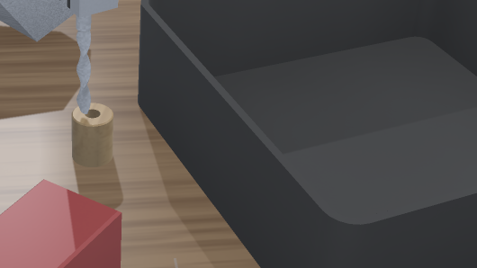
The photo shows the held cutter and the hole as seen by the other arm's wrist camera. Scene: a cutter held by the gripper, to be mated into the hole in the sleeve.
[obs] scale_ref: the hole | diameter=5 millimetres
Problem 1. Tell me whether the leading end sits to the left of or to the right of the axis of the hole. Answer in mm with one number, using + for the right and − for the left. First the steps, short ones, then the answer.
Leading end at (83, 110), hole at (92, 113)
Gap along the axis ≈ 2.1 mm
Pushed straight in, it lands at (83, 116)
Its miss has a component of 8.8 px to the left
Scale that way ≈ 3.17 px/mm
Offset = 8.8 / 3.17 = 2.8 mm
Final answer: -2.8
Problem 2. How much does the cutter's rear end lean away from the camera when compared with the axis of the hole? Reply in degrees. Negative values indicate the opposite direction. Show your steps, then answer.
If it were straight, the cutter would be seen about 56° from end-on
It's seen about 56° from end-on
Its rear end leans 56 - 56 = 0°
Final answer: 0
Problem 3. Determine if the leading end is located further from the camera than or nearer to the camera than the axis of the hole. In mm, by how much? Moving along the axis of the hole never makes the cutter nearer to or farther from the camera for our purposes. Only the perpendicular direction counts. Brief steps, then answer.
Leading end at (83, 110), hole at (92, 113)
Gap along the axis ≈ 2.1 mm
Pushed straight in, it lands at (83, 116)
Its miss has a component of 2.4 px nearer to the camera
Scale that way ≈ 1.76 px/mm
Offset = 2.4 / 1.76 = 1.4 mm
Final answer: nearer, 1.4 mm
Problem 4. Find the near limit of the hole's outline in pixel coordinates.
(92, 118)
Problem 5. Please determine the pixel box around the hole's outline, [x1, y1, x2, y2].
[84, 109, 100, 118]
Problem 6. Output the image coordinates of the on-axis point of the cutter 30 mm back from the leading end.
(83, 27)
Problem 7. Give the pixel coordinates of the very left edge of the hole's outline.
(84, 113)
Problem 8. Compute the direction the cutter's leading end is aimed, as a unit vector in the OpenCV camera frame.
[-0.06, 0.84, 0.54]
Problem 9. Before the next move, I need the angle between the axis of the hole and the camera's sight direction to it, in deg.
56°
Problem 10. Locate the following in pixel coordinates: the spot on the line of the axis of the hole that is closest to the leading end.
(92, 108)
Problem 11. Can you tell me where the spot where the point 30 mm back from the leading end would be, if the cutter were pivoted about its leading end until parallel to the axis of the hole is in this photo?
(83, 27)
